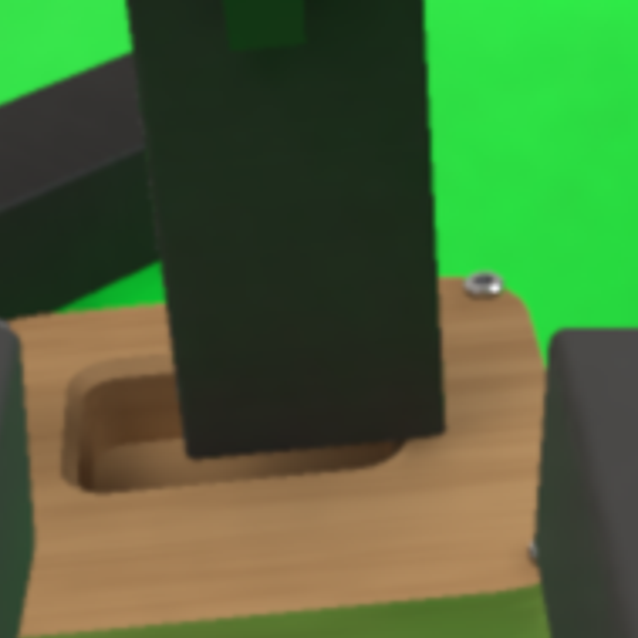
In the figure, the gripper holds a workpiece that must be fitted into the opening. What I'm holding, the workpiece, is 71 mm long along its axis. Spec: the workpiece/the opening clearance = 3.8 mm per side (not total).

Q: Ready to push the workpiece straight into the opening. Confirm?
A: Not yet. Move the workpiece 10.9 mm left and 2.7 mm farther from the camera. Then slide it straight in.
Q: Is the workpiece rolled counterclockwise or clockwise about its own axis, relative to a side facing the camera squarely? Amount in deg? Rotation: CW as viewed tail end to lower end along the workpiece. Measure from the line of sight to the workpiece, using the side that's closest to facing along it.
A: 0.4 degrees counterclockwise
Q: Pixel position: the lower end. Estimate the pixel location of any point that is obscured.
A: (311, 404)
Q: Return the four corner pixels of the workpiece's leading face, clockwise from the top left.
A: (187, 373), (426, 350), (443, 436), (189, 461)
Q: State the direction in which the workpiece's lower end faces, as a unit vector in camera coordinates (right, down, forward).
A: [0.08, 0.84, 0.54]
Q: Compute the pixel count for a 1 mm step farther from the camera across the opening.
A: 3.9
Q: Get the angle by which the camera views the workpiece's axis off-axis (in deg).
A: 57.3
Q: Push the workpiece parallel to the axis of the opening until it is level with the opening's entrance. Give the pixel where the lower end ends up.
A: (312, 413)
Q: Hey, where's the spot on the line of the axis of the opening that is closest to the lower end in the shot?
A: (230, 402)
